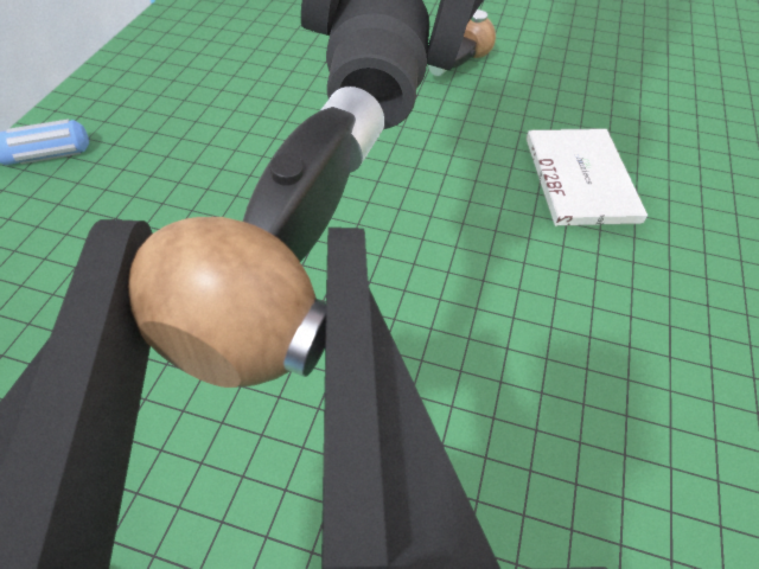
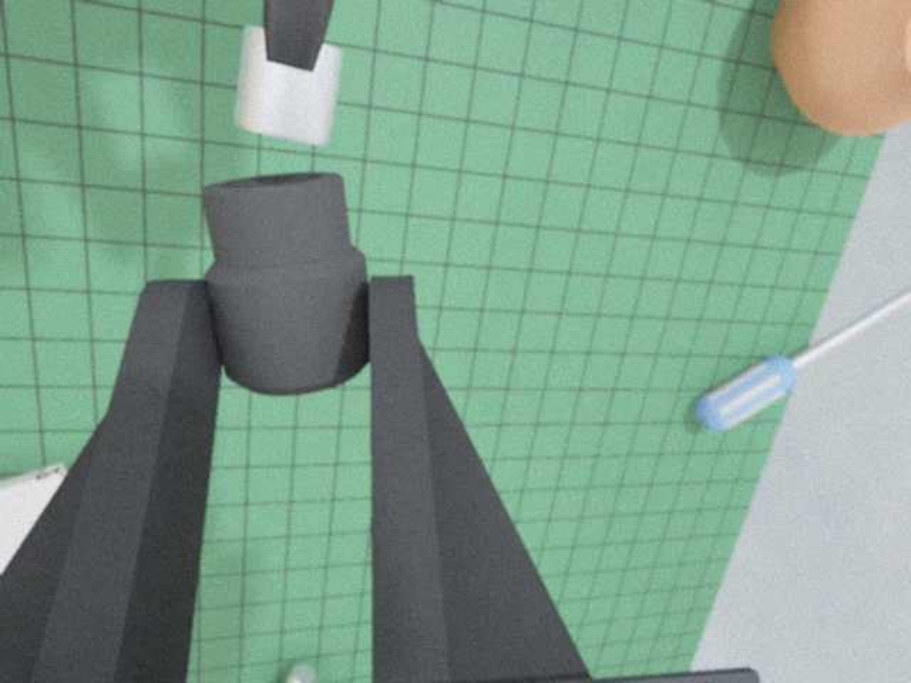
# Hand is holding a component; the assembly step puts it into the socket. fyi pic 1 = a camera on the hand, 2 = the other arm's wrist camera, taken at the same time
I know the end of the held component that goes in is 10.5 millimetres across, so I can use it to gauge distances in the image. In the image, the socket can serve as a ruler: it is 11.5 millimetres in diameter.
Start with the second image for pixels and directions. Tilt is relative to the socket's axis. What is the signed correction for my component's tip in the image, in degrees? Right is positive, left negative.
17°
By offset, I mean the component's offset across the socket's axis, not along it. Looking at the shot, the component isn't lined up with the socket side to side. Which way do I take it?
Left
